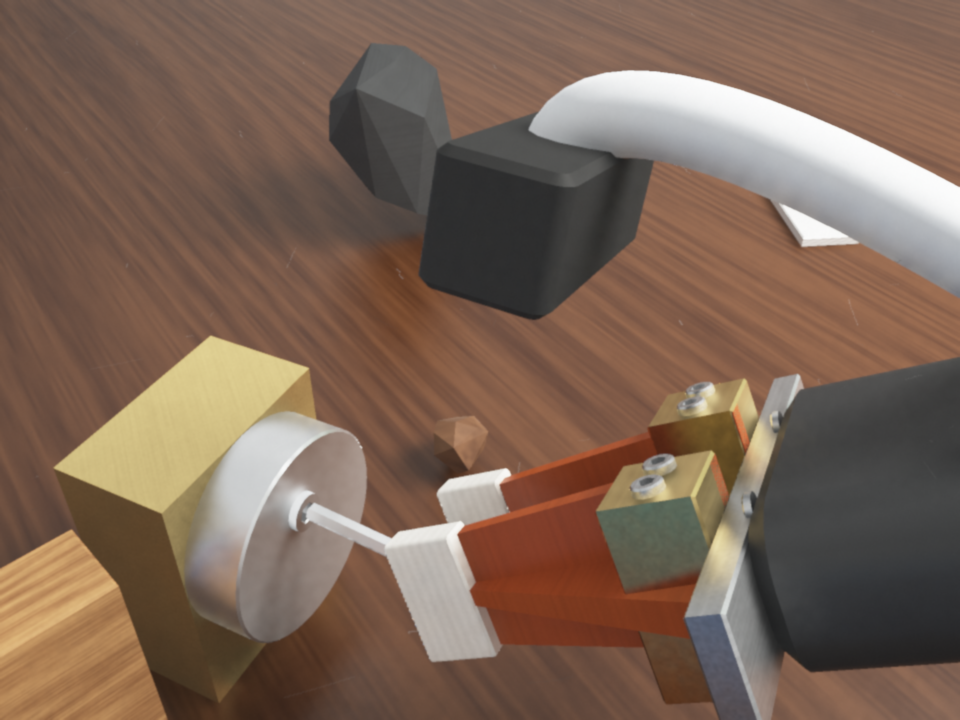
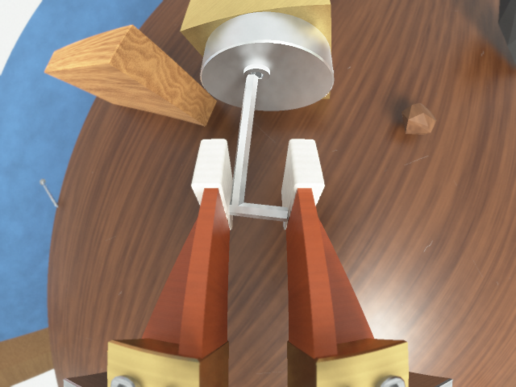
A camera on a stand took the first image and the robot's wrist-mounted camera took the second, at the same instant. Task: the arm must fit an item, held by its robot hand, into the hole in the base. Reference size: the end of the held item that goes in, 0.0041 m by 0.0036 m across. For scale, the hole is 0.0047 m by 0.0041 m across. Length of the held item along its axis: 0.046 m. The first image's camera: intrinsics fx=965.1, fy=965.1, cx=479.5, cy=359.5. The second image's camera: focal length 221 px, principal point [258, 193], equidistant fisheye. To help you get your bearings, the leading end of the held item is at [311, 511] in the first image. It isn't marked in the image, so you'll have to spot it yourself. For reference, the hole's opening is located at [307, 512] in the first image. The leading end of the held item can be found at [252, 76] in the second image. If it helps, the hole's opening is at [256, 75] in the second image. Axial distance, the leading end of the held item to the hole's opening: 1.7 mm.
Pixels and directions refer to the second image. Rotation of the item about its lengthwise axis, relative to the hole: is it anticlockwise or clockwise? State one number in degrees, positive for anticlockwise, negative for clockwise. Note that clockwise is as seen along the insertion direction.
-4

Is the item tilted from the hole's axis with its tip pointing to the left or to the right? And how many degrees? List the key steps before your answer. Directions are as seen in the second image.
Tip at [252, 76]
30 mm back along its center line: [241, 162]
If it were straight, that would be at [247, 162]
The difference has a component of 6.5 px to the left
At about 3.33 px/mm, that's 6.5 / 3.33 = 2.0 mm
Its back end leans asin(2.0 / 30) = 4° that way, so its tip points to the right
Answer: Right, 4°

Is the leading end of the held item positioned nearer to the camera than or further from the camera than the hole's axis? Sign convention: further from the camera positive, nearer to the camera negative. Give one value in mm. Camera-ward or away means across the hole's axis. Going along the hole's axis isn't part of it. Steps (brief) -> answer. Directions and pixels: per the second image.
The second image: tip at [252, 76], hole at [256, 75]
The first image: tip at [311, 511], hole at [307, 512]
Let g be the gap along the axis, d the offset away from the second image's camera, and s the offset to the right in the second image
s ≈ -1.4 mm
In the second image it looks 0.5 mm out along the axis: 0.83 g + 0.55 d + 0.01 s = 0.5
In the first image it looks -0.6 mm across the axis (down is positive): 0.81 d - 0.59 s = -0.6
Solving: g = 1.8 mm, d = -1.8 mm
Answer: -1.8

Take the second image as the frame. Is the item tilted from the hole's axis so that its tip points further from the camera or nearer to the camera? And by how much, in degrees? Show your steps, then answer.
If it were straight, the item would be seen about 57° from end-on
It's seen about 58° from end-on
Its back end leans 58 - 57 = 1° further from the camera, so its tip points nearer to the camera
Answer: Nearer, 1°

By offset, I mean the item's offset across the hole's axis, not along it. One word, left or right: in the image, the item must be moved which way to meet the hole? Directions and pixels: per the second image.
right

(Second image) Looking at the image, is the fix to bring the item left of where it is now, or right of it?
The fix is to bring it right.
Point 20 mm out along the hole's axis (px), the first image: [385, 543]
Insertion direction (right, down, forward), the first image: [-0.90, -0.27, 0.35]
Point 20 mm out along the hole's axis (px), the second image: [254, 128]
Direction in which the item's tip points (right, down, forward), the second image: [0.10, -0.99, 0.03]
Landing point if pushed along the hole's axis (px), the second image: [252, 72]
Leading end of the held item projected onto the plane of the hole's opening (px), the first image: [304, 508]

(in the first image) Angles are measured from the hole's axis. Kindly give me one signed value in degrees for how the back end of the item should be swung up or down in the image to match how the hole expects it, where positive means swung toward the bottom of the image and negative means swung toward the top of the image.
-3°

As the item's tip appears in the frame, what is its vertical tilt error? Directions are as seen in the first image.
Tip tilted up
